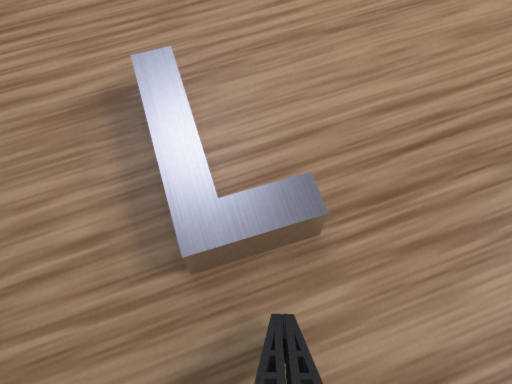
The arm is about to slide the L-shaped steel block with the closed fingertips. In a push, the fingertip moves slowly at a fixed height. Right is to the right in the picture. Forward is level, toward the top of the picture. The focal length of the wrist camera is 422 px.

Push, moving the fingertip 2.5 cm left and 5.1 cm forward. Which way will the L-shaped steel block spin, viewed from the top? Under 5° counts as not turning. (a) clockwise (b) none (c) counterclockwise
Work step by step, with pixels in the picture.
The push goes from (282, 325) to (223, 209).
In the picture, it goes mostly up.
The center of mass is at (204, 170).
The push's line passes through the center of mass.
Pushing up, through the center of mass, slides it with almost no turn.
Answer: b

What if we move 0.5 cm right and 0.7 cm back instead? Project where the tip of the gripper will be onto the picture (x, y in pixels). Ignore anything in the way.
(294, 344)
